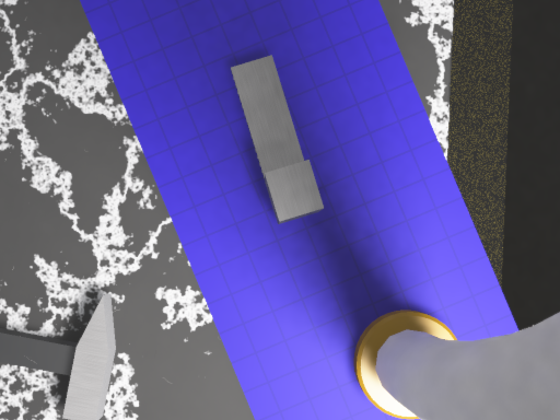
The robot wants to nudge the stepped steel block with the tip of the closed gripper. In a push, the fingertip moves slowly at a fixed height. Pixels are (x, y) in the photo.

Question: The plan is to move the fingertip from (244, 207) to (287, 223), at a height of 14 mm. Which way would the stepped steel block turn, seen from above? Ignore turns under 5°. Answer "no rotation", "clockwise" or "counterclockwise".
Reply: counterclockwise
